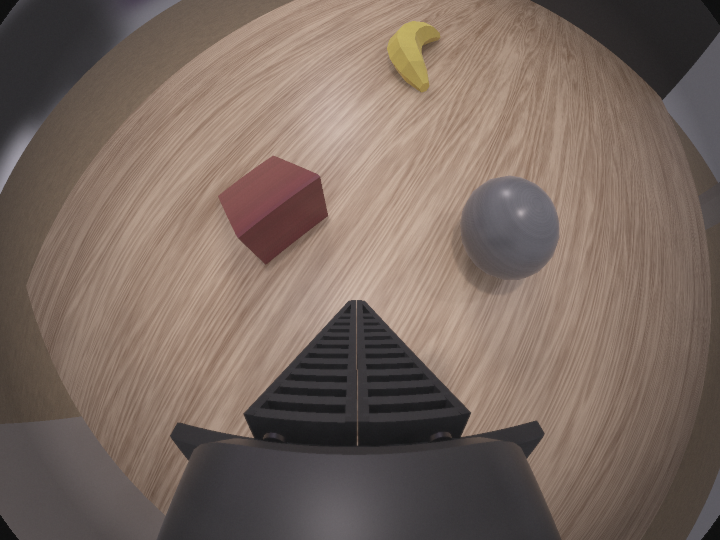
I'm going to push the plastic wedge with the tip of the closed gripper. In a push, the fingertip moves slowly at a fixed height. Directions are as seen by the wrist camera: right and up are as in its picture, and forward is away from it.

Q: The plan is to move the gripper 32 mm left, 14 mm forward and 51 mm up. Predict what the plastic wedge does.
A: It slides, and turns counterclockwise by about 10° (seen from above).
